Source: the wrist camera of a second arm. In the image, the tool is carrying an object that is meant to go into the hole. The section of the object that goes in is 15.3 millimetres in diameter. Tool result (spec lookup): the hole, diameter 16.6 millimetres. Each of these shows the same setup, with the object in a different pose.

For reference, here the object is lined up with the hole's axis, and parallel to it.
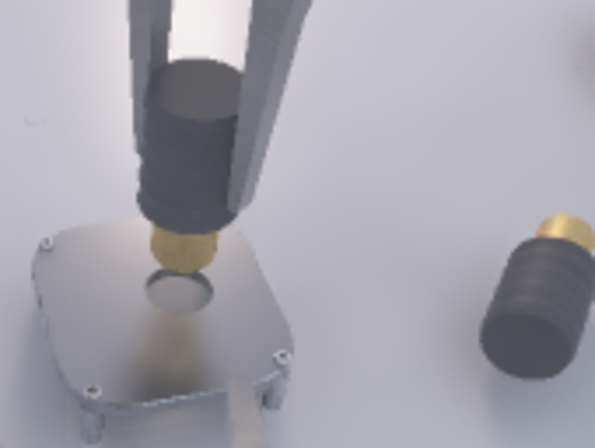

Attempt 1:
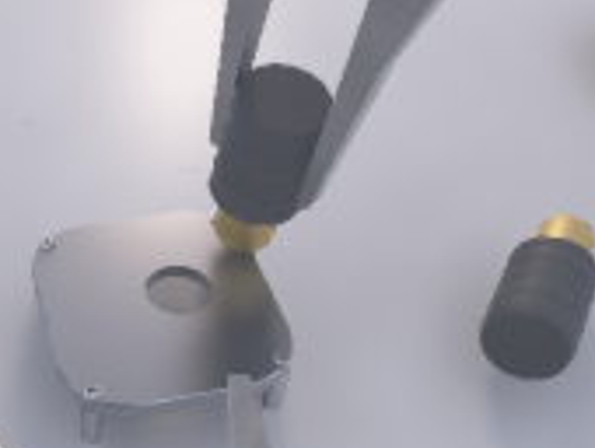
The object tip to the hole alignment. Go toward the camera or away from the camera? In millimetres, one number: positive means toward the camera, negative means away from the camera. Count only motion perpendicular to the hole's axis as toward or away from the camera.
20.5
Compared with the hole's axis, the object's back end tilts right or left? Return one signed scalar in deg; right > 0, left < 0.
6
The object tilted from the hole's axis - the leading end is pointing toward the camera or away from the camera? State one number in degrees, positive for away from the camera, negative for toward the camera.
8
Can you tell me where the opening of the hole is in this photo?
[179, 289]

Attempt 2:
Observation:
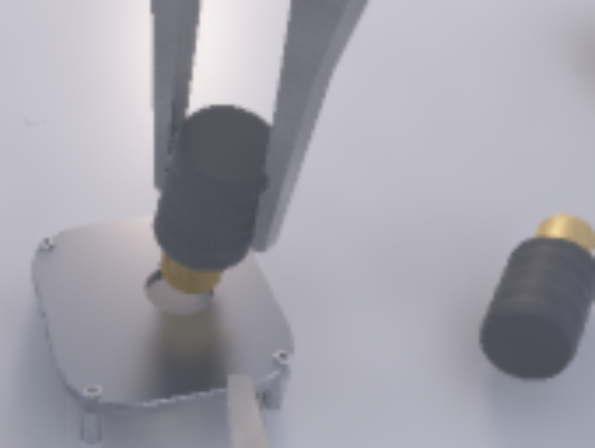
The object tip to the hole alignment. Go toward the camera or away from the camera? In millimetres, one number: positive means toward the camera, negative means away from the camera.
3.3
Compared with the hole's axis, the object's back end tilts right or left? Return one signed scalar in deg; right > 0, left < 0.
6
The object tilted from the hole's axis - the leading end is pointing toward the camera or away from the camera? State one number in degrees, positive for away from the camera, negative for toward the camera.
10
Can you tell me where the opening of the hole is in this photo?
[179, 289]

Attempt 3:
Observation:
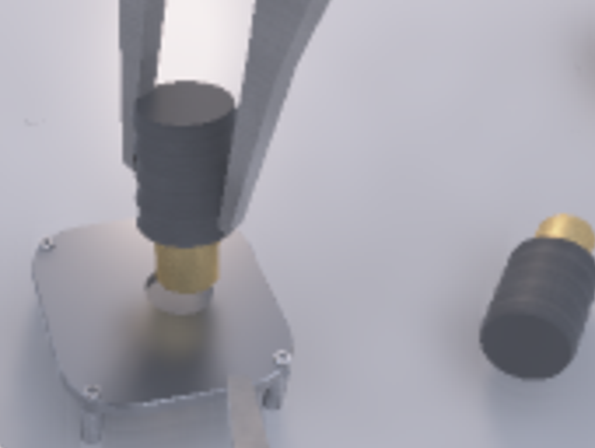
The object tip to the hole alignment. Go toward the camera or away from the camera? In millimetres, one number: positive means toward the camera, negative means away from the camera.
1.2
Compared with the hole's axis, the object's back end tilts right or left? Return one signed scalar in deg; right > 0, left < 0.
-6
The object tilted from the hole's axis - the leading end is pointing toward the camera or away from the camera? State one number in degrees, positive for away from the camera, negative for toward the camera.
-10
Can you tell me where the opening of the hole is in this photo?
[179, 289]

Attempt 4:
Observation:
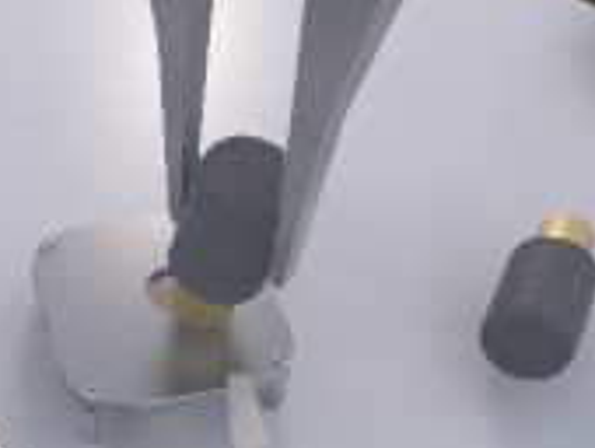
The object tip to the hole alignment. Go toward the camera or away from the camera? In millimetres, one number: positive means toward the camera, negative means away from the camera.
-6.3
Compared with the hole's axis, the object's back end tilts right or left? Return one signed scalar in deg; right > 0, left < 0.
9
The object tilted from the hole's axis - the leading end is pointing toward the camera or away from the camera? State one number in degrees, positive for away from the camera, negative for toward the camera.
6
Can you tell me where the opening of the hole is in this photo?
[179, 289]

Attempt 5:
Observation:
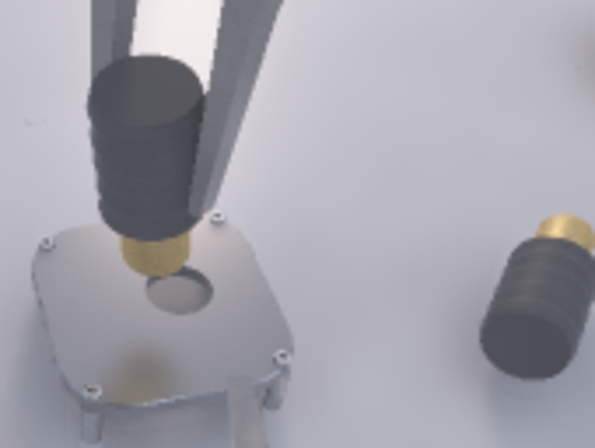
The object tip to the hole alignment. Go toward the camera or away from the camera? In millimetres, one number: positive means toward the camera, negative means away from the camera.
-9.0
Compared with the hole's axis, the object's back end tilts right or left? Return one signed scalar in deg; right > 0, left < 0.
-6
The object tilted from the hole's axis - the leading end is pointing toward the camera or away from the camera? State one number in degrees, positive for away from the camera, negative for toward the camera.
4
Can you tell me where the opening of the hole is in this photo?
[179, 289]

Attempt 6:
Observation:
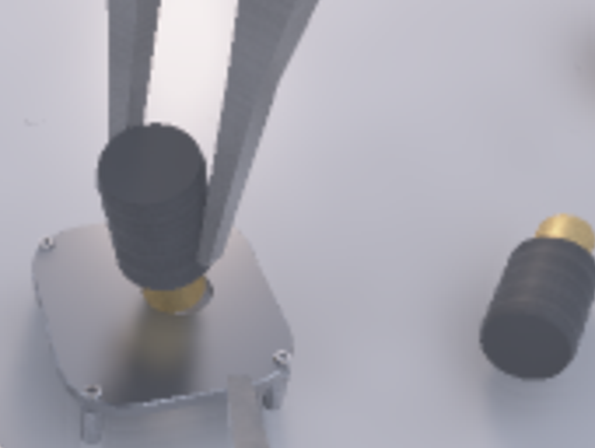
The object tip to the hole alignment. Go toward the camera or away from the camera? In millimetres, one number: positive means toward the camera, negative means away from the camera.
-1.8
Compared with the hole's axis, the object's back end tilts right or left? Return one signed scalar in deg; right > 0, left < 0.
-10
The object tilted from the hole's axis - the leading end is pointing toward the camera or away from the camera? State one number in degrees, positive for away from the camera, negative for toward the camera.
11
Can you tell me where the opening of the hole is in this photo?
[179, 289]

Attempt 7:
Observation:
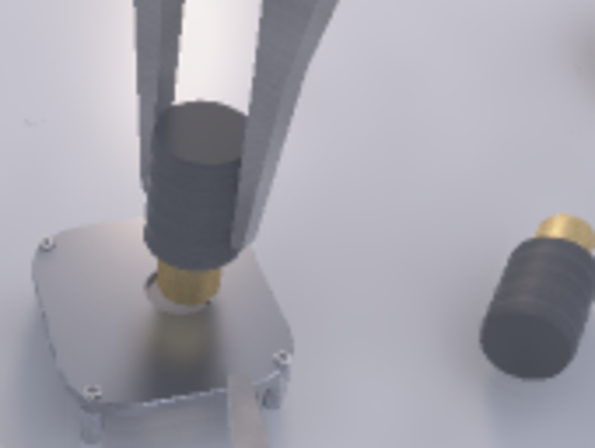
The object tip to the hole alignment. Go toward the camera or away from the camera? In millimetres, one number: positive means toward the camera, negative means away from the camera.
-0.2
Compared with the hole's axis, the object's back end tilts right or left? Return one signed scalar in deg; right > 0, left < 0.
0
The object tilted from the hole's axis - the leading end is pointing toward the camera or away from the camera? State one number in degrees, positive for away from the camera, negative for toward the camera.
0
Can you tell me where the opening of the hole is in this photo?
[179, 289]
